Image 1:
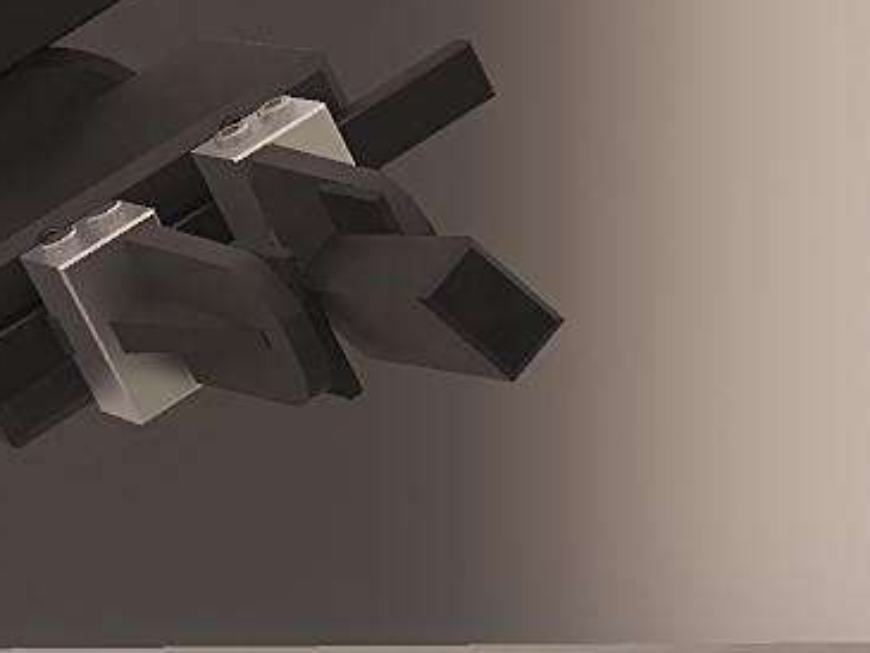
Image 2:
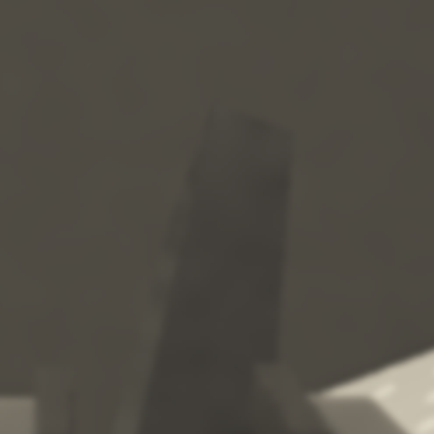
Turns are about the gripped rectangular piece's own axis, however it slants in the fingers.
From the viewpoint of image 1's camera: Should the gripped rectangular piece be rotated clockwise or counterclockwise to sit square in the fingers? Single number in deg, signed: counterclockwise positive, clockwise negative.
-18.7

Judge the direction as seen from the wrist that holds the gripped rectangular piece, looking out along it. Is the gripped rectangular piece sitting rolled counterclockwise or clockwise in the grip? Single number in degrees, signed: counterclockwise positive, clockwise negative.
-18.7
